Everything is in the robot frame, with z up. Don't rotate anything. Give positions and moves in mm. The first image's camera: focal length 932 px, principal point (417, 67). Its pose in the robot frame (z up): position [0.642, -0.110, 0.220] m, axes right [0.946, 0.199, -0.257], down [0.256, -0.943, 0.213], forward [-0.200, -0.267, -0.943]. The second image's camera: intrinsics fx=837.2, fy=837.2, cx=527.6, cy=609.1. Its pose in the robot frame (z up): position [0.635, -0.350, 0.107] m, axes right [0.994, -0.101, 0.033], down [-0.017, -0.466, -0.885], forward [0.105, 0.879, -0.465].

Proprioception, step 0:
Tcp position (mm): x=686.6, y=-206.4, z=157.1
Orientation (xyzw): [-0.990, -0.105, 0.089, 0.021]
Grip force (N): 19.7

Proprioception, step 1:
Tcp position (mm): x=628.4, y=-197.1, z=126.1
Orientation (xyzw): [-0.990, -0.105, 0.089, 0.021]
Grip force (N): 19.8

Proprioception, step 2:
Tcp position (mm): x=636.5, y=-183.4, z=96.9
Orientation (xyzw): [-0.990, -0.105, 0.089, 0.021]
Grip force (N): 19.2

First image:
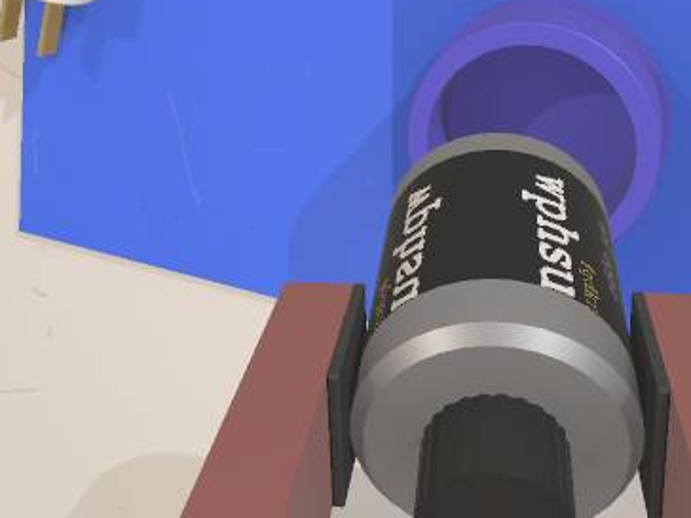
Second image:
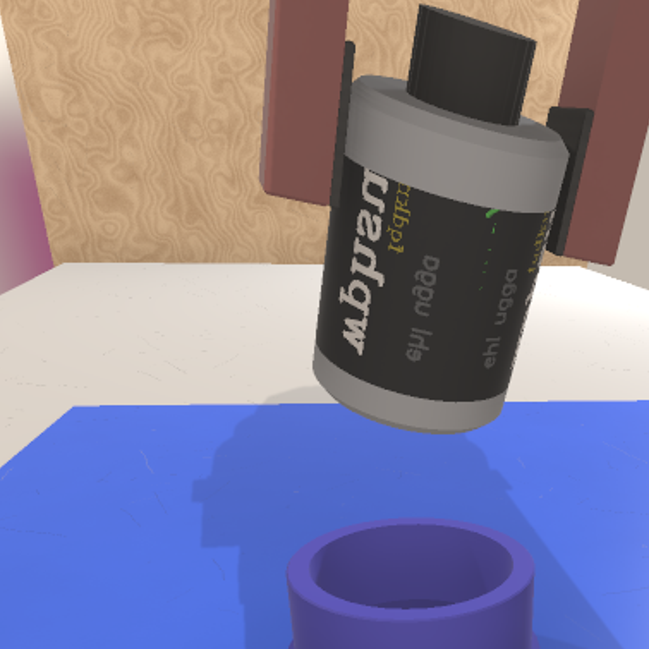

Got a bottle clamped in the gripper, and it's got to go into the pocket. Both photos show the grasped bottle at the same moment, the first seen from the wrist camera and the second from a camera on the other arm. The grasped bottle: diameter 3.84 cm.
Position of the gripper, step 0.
x=686.6, y=-206.4, z=157.1
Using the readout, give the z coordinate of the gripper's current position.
96.9 mm
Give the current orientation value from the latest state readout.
[-0.990, -0.105, 0.089, 0.021]
